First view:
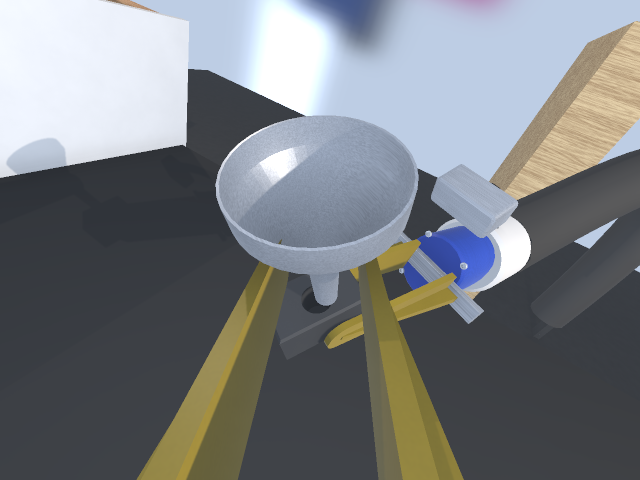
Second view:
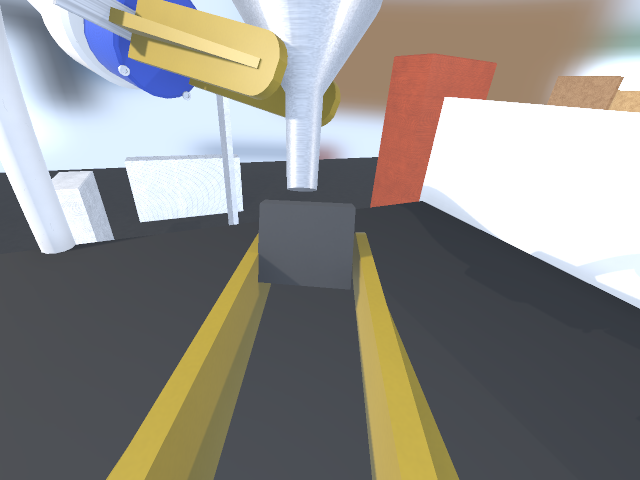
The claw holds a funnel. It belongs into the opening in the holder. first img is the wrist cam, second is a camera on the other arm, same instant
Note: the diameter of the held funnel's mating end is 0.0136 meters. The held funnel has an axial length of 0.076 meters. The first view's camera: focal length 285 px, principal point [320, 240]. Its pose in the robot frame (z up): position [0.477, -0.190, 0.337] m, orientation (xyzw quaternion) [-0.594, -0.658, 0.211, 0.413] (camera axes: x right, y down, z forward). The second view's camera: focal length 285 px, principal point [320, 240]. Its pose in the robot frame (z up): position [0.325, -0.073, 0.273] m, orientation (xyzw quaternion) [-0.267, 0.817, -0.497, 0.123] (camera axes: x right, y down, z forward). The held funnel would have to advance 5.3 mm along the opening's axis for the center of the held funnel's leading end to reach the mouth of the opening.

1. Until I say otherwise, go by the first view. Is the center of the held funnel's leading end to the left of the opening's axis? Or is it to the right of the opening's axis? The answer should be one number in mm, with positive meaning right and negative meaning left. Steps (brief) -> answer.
Tip at [326, 295], opening at [316, 298]
Gap along the axis ≈ 5.3 mm
Pushed straight in, it lands at [326, 300]
Its miss has a component of 9.5 px right
Scale that way ≈ 2.01 px/mm
Offset = 9.5 / 2.01 = 4.7 mm
Answer: 4.7
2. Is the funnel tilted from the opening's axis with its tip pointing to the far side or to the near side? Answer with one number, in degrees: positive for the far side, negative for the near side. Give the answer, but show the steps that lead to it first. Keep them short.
If it were straight, the funnel would be seen about 28° from end-on
It's seen about 26° from end-on
Its rear end leans 28 - 26 = 2° to the near side, so its tip points to the far side
Answer: 2
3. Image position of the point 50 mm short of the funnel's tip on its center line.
[320, 230]
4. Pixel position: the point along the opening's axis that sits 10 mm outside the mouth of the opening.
[315, 289]
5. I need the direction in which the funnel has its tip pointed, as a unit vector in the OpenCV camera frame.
[0.05, 0.60, 0.80]
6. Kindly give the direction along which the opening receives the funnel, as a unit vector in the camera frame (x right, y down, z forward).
[0.05, 0.63, 0.78]
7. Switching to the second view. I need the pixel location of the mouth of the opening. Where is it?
[310, 205]
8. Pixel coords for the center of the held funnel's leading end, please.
[302, 189]
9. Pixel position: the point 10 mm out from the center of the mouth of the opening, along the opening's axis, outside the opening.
[312, 178]
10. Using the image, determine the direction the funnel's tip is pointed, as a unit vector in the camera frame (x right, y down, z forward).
[-0.03, 1.00, 0.05]
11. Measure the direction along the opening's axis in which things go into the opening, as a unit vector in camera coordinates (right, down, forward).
[-0.05, 1.00, 0.07]
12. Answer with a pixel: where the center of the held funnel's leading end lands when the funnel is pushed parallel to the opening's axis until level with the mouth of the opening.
[301, 204]
